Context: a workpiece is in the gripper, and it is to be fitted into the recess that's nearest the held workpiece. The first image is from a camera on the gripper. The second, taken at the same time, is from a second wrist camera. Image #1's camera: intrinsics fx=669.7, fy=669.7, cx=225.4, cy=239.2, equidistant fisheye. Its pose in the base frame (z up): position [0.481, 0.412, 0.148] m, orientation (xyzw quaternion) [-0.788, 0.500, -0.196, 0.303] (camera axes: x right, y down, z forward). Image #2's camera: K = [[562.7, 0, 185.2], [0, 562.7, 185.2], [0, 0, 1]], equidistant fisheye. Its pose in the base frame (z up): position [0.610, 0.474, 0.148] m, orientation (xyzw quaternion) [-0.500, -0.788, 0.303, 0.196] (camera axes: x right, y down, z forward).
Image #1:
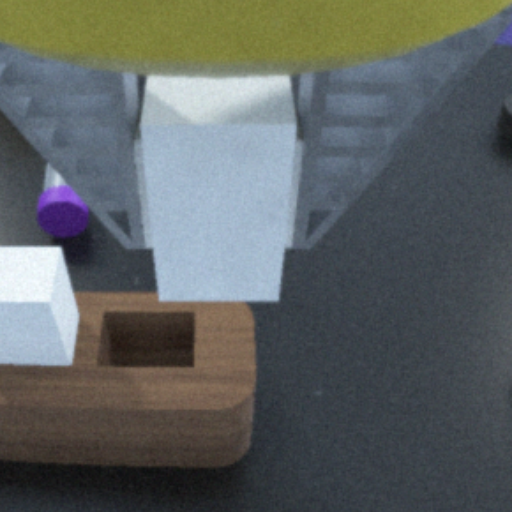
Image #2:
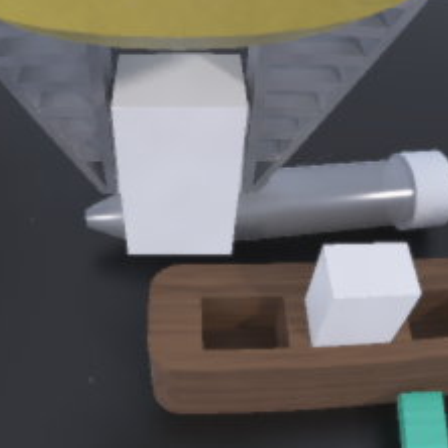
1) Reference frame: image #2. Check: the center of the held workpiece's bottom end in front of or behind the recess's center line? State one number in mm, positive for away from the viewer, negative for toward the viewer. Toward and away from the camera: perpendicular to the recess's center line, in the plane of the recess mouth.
3.9

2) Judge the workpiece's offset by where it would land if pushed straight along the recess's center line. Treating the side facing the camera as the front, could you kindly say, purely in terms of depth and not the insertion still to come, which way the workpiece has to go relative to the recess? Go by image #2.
Toward the front

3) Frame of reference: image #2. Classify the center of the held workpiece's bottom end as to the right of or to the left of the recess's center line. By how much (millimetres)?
Left, 15.9 mm

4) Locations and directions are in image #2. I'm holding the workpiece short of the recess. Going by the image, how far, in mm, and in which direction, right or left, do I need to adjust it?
15.9 mm, right
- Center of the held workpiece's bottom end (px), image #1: [218, 269]
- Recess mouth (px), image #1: [146, 338]
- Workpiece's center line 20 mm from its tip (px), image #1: [218, 183]
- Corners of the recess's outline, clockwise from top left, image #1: [103, 311], [195, 311], [194, 367], [96, 366]
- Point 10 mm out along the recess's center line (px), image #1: [142, 311]
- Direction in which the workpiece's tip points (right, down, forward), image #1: [-0.01, 0.67, 0.74]
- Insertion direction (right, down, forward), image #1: [-0.01, 0.67, 0.74]
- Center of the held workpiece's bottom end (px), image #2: [179, 226]
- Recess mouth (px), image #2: [244, 322]
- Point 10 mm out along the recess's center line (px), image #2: [248, 301]
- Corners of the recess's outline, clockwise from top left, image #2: [201, 297], [283, 296], [289, 348], [202, 350]
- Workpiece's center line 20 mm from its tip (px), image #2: [179, 155]
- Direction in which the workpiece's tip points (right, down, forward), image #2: [-0.01, 0.67, 0.74]
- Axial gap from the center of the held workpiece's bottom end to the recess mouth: 29.9 mm
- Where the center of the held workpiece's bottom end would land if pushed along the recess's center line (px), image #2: [179, 302]
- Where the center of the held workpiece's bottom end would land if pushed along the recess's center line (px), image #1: [219, 361]
